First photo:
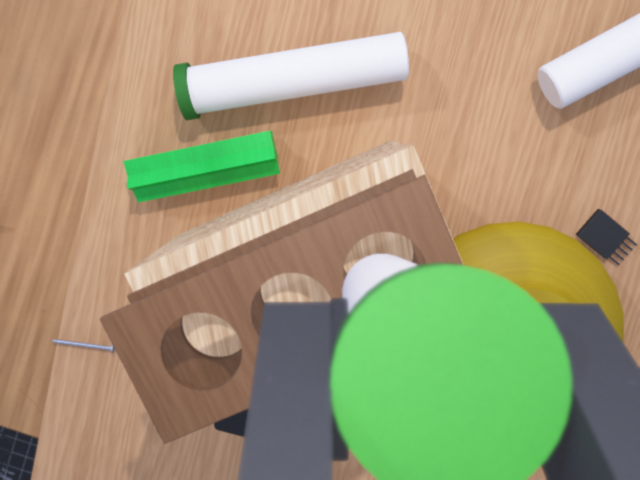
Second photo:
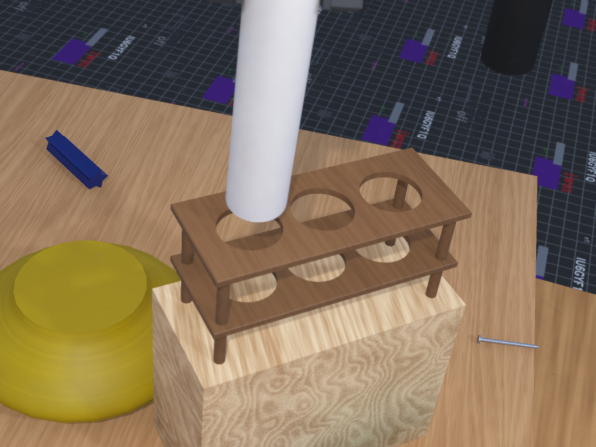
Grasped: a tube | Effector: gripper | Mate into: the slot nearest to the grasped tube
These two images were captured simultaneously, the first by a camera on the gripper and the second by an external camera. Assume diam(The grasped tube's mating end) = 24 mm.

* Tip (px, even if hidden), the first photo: [381, 292]
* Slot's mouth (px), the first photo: [384, 273]
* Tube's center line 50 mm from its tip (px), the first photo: [397, 313]
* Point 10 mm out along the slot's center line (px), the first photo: [387, 280]
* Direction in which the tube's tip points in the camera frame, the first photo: [0.03, 0.01, 1.00]
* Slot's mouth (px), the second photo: [249, 227]
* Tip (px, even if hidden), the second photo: [256, 200]
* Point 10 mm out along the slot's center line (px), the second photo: [251, 208]
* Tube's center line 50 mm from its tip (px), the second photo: [267, 106]
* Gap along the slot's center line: 11.0 mm
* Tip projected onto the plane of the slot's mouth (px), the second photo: [254, 221]
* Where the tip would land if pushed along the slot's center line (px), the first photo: [378, 284]
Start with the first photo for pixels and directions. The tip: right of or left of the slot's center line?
Left
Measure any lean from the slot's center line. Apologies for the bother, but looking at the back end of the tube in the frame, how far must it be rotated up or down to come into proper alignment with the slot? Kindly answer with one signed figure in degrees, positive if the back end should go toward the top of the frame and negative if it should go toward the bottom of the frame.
-9°
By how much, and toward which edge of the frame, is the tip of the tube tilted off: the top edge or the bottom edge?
9° toward the bottom edge
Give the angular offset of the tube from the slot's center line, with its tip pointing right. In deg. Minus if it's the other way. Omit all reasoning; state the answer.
1
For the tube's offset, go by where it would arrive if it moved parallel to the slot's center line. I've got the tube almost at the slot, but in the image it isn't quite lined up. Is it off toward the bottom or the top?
bottom
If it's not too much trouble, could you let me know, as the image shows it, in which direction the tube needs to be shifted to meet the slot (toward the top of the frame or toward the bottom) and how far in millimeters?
Toward the top of the frame, 3.7 mm
